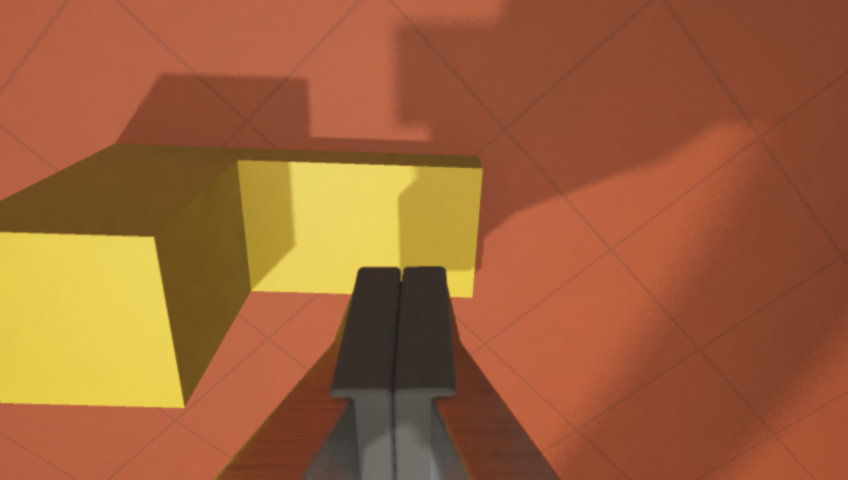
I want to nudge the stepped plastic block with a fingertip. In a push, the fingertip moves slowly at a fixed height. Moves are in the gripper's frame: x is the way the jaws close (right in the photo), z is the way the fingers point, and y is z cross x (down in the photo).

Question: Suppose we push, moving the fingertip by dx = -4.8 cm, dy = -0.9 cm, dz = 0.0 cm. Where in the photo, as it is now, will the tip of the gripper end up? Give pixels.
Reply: [187, 275]

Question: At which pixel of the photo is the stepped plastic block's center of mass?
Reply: [206, 247]

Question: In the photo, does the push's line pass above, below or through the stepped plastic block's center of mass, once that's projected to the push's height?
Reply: Through it

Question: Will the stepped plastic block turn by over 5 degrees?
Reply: No.

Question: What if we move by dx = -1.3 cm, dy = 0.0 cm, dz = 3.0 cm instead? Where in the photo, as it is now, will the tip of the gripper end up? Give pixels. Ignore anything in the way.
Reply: [359, 253]

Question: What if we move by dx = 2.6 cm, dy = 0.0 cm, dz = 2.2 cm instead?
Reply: [502, 265]
